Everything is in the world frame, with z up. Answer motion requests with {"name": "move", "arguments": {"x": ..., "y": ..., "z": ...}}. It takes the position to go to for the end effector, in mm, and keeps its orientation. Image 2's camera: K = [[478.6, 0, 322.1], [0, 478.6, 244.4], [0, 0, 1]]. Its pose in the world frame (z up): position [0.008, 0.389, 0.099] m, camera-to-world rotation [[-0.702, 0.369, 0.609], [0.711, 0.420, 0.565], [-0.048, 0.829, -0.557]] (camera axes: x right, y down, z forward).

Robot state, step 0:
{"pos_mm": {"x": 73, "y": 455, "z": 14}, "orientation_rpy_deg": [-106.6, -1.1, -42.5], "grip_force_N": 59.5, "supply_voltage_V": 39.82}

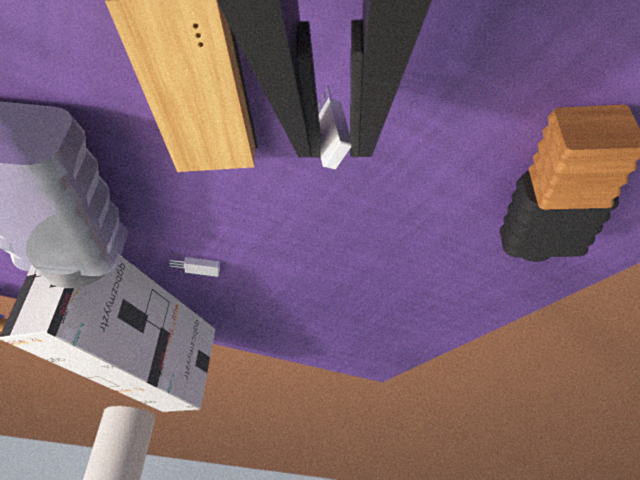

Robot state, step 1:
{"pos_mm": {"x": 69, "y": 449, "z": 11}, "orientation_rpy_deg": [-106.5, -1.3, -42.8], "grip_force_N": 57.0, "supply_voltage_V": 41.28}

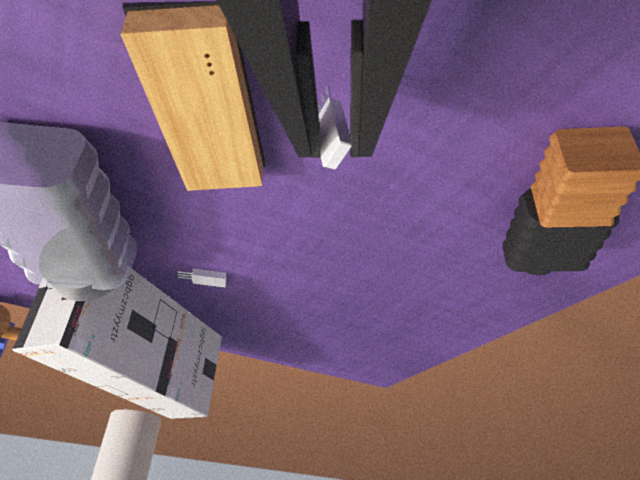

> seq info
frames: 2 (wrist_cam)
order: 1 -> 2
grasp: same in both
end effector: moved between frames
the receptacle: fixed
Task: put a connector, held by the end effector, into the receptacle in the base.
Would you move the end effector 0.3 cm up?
{"name": "move", "arguments": {"x": 69, "y": 449, "z": 14}}
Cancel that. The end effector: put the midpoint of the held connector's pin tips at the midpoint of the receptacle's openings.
{"name": "move", "arguments": {"x": 85, "y": 423, "z": 9}}
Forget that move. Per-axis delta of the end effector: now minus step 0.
{"x": -4, "y": -6, "z": -3}
